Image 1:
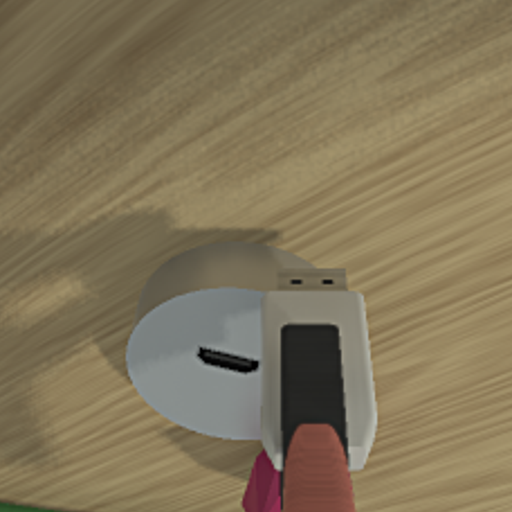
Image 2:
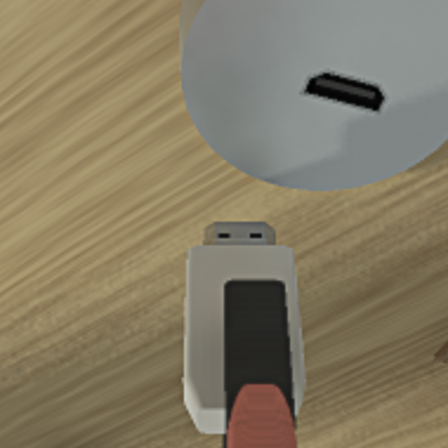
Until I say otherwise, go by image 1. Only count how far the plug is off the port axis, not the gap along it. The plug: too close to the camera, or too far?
Too close
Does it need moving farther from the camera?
Yes.
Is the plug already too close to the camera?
Yes
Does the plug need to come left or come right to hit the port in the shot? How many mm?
Left, 16.7 mm
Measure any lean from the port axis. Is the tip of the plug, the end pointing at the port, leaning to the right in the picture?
No
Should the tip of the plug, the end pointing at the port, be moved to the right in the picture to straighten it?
Yes
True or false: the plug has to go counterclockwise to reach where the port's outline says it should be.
False.
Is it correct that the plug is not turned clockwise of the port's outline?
Yes
